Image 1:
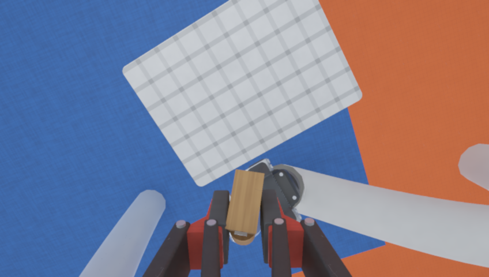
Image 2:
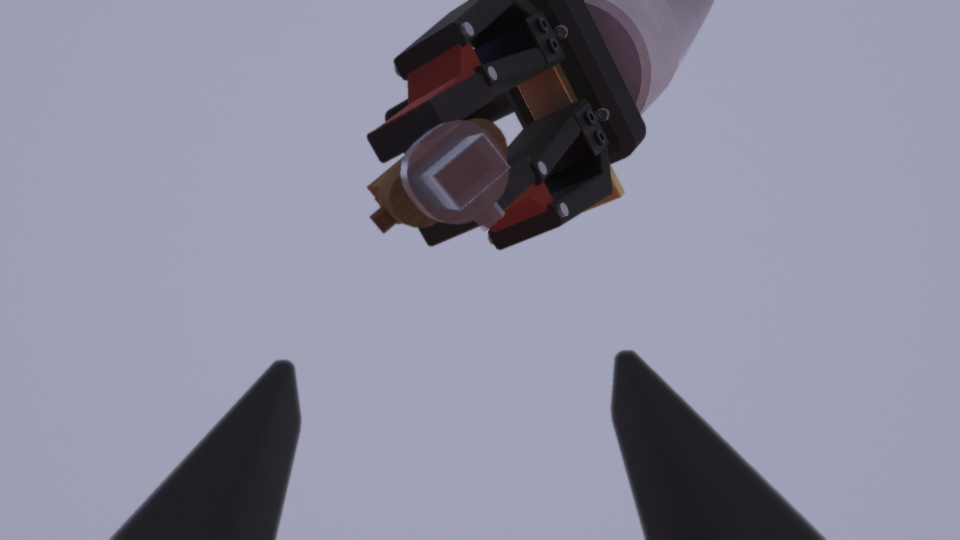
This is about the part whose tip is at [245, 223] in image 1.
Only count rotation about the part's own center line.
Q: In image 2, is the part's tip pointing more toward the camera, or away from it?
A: Toward
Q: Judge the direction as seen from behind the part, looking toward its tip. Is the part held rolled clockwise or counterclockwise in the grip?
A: Clockwise
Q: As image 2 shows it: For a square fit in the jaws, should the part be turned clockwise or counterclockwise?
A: Clockwise
